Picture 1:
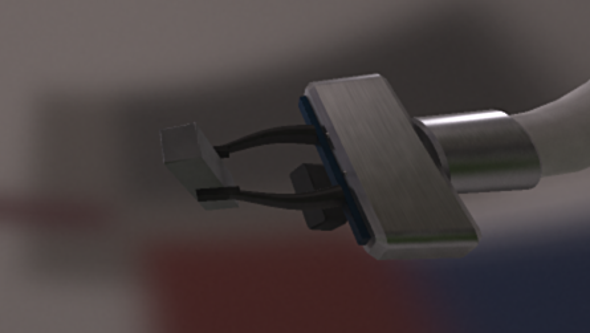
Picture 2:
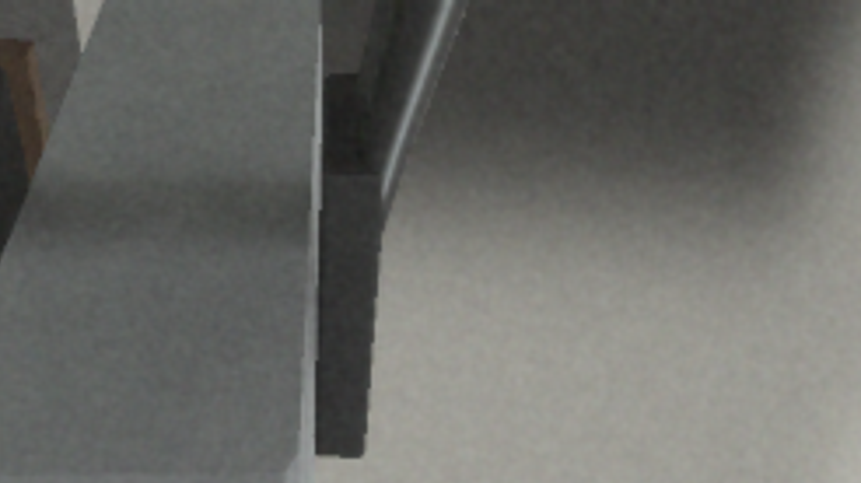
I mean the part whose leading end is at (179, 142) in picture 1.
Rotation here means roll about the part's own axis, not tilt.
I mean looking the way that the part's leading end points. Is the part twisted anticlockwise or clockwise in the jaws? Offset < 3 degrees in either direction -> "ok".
ok
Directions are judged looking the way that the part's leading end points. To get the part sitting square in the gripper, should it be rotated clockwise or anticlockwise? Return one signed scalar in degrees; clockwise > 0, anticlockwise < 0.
+2
